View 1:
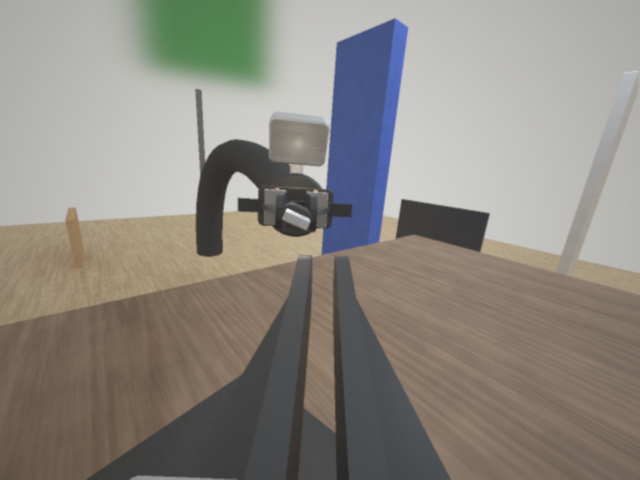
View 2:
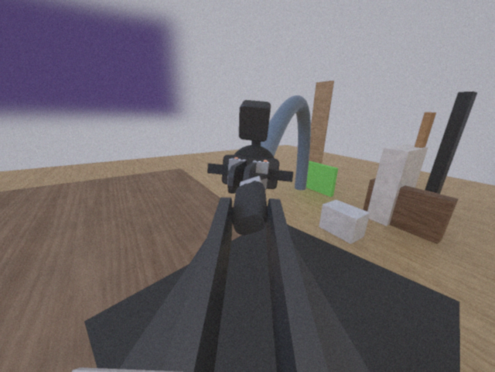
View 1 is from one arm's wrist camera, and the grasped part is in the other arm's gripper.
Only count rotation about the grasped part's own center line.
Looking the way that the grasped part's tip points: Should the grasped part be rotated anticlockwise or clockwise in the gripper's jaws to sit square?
Clockwise
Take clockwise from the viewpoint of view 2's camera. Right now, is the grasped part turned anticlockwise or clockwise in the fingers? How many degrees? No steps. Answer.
Anticlockwise, 21°
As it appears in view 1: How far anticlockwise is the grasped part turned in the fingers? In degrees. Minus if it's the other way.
-21
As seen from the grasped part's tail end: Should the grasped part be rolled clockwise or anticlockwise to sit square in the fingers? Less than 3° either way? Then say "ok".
Clockwise
